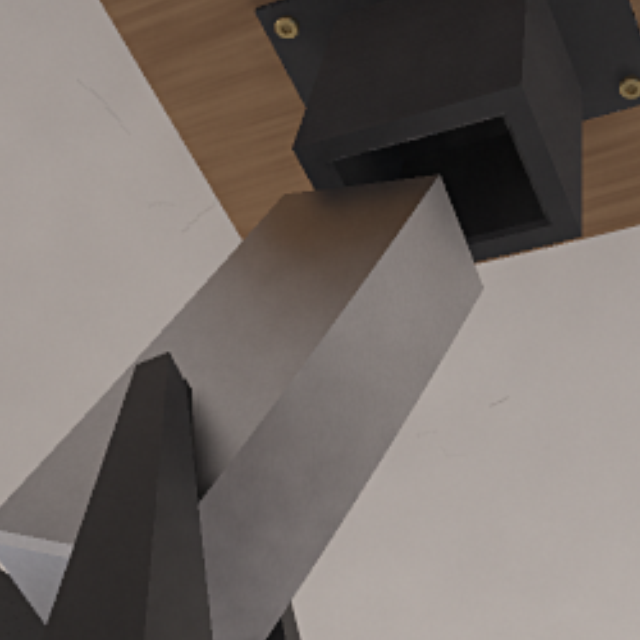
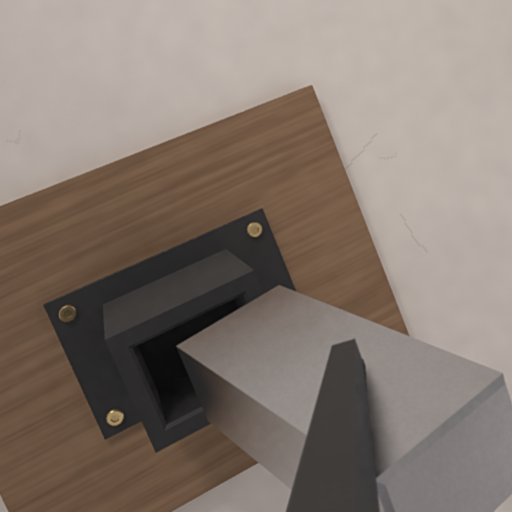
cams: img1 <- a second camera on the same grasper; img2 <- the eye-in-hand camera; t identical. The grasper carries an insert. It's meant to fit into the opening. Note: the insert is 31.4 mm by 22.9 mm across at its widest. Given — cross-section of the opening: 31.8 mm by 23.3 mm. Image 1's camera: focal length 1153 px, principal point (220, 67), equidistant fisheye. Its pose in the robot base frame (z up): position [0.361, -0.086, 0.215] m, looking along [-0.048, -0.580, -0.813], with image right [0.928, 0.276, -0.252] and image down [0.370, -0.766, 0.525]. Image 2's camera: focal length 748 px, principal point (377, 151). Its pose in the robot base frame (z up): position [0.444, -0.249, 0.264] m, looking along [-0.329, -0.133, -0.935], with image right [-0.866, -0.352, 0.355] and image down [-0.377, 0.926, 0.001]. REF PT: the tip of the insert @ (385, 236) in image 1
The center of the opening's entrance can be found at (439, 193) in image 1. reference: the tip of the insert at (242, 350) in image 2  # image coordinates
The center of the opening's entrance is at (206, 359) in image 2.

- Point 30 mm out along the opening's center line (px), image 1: (418, 311)
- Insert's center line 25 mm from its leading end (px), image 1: (320, 324)
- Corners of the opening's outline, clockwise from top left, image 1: (330, 164), (502, 118), (545, 222), (381, 260)
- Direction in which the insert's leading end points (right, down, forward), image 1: [0.51, -0.45, 0.74]
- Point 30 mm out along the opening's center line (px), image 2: (223, 392)
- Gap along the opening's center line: 8 mm
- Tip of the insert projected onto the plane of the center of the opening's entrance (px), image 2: (237, 342)
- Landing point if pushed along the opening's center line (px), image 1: (391, 207)
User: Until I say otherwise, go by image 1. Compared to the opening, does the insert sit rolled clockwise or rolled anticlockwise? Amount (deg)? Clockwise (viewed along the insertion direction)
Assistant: 1 degree anticlockwise
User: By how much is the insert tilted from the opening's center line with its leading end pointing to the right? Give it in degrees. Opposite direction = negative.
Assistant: 16
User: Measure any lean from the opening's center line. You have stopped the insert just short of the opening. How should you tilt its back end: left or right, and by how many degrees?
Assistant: Right, 16°
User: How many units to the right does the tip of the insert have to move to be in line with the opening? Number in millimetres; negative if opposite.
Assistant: 8
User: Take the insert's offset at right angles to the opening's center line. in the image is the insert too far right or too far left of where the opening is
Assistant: too far left
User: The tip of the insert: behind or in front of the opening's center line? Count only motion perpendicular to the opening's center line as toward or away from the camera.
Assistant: Behind
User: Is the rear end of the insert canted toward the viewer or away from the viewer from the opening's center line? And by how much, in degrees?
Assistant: 0 degrees
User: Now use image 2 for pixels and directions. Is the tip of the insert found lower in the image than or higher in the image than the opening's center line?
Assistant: Higher
